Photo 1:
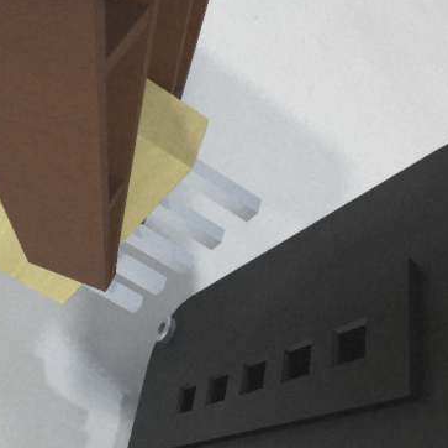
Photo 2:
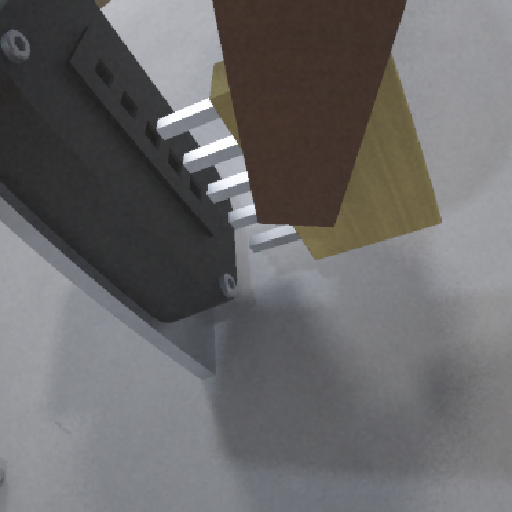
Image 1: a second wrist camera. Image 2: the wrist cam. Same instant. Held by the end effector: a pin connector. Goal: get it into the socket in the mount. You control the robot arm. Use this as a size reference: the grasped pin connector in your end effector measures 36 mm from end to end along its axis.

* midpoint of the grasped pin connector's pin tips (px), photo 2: (211, 194)
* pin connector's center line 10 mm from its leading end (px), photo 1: (131, 231)

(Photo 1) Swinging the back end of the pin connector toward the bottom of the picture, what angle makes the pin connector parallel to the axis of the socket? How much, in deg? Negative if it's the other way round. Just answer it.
+3.1

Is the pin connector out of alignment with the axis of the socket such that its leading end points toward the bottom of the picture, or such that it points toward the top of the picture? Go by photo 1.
down

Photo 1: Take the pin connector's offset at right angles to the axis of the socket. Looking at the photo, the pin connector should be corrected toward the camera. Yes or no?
Yes

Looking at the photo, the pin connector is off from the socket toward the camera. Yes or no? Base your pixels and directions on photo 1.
No
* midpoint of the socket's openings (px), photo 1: (253, 375)
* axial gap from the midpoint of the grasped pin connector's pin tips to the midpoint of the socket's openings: 9.2 mm

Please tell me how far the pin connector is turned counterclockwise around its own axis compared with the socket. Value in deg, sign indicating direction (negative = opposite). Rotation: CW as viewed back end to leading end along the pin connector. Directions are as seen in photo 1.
+3.0
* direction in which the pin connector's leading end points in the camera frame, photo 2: [-0.93, 0.29, 0.22]
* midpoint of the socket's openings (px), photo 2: (152, 135)
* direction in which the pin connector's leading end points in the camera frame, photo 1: [0.85, 0.49, 0.20]
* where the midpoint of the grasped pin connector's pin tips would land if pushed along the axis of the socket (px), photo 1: (237, 290)
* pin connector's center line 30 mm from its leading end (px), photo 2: (378, 137)
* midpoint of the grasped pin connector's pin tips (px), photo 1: (187, 265)
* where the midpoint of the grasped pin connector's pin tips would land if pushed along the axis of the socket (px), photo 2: (167, 214)

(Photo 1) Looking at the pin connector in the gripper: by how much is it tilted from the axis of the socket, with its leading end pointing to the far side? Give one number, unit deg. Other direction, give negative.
-4.5

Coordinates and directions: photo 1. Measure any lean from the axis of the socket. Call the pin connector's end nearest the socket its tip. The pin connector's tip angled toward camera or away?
toward
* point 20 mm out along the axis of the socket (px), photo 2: (243, 89)

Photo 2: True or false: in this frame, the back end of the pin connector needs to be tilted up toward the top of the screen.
True

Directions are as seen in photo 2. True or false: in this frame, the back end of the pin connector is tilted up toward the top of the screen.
False

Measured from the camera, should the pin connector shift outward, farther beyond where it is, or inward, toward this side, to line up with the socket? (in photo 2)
Outward

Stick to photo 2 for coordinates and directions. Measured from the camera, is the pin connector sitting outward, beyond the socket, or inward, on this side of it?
Inward
